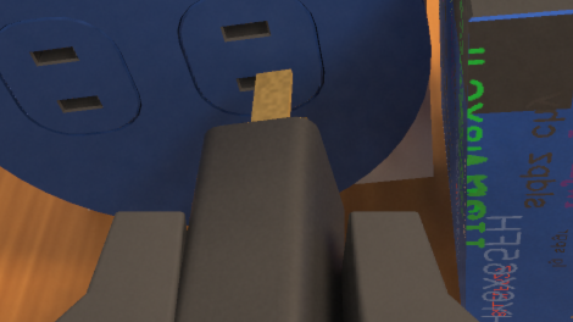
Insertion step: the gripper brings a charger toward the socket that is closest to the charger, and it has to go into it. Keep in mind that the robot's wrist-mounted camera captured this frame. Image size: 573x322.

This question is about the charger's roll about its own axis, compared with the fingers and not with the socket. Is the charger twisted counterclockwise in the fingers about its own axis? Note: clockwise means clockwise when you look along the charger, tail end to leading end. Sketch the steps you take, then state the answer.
Across its leading end, its midline runs from (266, 99) to (300, 94)
Square in the fingers, that would run from (266, 96) to (300, 98)
So it's rolled about 15° counterclockwise
Answer: Yes

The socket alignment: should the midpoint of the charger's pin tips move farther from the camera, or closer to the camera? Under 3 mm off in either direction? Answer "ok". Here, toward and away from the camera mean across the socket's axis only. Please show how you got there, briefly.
Leading end at (283, 97), socket at (253, 57)
Gap along the axis ≈ 3.2 mm
Pushed straight in, it lands at (283, 84)
Its miss has a component of 26.0 px farther from the camera
Scale that way ≈ 3.94 px/mm
Offset = 26.0 / 3.94 = 6.6 mm
Answer: Closer

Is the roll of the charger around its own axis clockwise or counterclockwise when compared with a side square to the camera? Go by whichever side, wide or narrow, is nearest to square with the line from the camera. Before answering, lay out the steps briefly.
Across its leading end, its midline runs from (266, 99) to (300, 94)
Square to the camera, that would run from (266, 95) to (300, 98)
So it's rolled about 17° counterclockwise
Answer: Counterclockwise

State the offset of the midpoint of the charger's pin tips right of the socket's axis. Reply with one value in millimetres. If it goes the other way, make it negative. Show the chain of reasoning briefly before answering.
Leading end at (283, 97), socket at (253, 57)
Gap along the axis ≈ 3.2 mm
Pushed straight in, it lands at (283, 84)
Its miss has a component of 31.2 px right
Scale that way ≈ 5.44 px/mm
Offset = 31.2 / 5.44 = 5.7 mm
Answer: 5.7

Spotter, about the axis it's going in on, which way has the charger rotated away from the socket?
Counterclockwise

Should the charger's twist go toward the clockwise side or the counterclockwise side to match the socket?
clockwise

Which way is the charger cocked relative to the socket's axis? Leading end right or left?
Right

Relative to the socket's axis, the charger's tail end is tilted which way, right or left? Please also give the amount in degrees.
3° left
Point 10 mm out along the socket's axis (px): (251, 97)
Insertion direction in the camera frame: [0.02, -0.71, 0.70]
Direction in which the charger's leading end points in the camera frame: [0.07, -0.72, 0.69]
